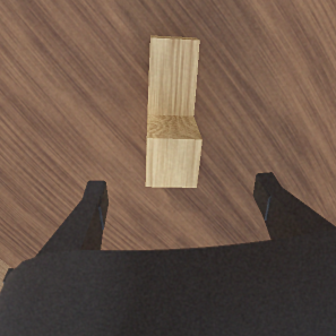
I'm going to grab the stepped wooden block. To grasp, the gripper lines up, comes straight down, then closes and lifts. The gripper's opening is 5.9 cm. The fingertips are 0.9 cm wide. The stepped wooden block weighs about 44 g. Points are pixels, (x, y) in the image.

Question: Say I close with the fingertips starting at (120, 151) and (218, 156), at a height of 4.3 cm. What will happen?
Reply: It's held firmly, and lifts cleanly.
